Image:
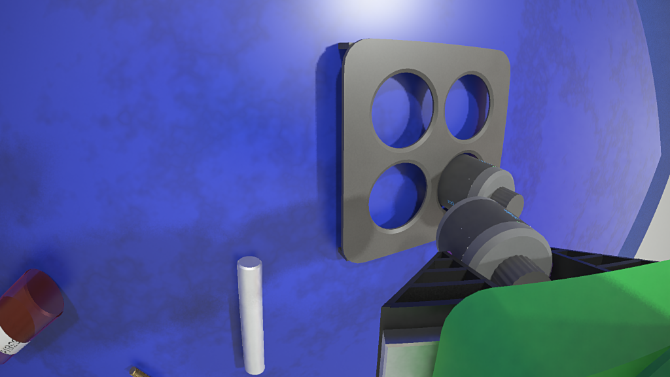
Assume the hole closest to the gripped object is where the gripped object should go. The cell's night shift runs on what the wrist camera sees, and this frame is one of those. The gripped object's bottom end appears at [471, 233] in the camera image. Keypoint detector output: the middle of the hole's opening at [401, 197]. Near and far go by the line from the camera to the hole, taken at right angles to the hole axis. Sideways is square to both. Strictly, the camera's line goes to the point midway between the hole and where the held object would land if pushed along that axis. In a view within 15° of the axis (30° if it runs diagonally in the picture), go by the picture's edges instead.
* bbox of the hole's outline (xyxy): [370, 163, 428, 230]
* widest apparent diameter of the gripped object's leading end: 69 px
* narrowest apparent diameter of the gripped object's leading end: 58 px
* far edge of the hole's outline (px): [421, 210]
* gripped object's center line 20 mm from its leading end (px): [489, 251]
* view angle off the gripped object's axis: 30.6°
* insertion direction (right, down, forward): [-0.43, -0.33, 0.84]
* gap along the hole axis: 47.8 mm
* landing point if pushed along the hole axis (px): [408, 194]
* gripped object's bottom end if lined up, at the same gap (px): [463, 238]
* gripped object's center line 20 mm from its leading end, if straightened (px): [505, 253]
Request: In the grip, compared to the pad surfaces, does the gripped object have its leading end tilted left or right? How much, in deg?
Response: 0.0°
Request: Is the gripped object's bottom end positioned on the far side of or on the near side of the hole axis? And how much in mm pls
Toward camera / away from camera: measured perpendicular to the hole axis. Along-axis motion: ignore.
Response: 3.5 mm to the far side
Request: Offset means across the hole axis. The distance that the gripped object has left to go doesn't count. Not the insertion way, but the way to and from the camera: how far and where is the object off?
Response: 3.5 mm too far from the camera
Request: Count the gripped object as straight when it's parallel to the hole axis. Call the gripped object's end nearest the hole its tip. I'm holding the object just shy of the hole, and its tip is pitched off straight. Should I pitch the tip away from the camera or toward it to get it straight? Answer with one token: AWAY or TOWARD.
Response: TOWARD
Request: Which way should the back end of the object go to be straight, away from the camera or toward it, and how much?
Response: Away from the camera, 26.0 degrees.
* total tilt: 27.1°
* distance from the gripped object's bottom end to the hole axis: 5.2 mm
